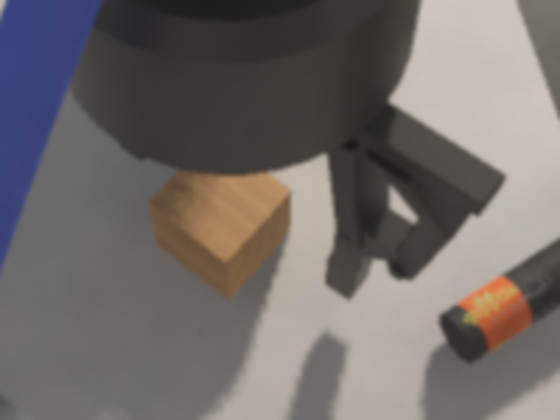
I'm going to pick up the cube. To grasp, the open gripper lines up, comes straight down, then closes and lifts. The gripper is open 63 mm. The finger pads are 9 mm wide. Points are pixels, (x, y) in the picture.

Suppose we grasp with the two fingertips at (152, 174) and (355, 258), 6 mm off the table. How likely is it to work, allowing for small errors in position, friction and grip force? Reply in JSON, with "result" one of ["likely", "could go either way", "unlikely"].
{"result": "likely"}
